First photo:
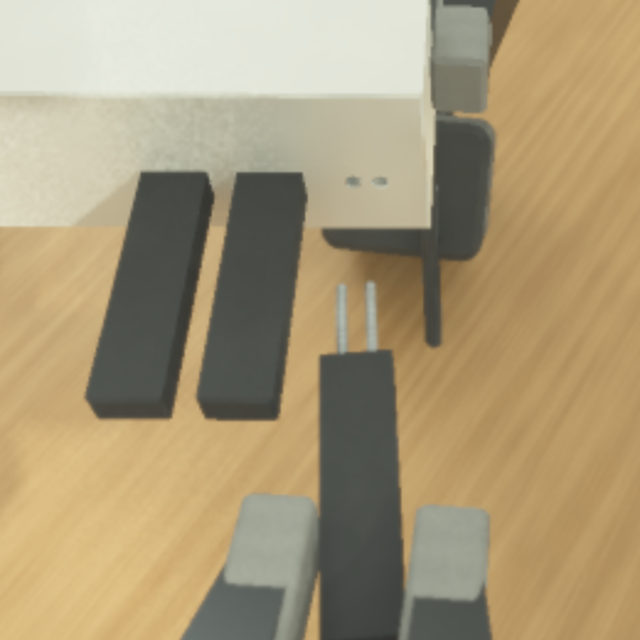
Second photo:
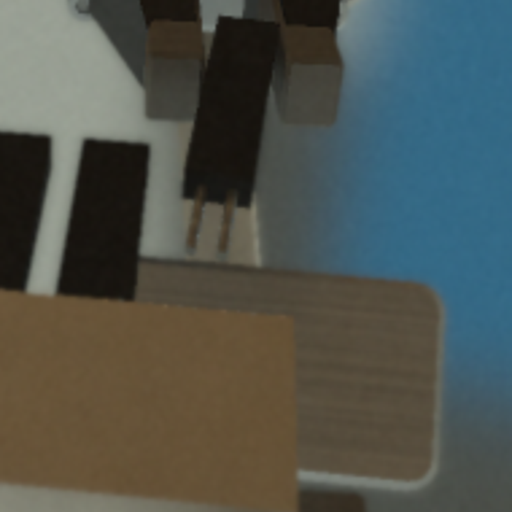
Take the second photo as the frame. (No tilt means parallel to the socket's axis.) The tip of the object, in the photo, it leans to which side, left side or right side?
left

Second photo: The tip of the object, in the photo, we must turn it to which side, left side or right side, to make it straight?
right

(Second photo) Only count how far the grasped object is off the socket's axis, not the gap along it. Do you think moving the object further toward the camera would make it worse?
Yes

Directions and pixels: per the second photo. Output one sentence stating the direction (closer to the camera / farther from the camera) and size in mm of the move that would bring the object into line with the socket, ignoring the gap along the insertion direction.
Move it 2 mm farther from the camera.
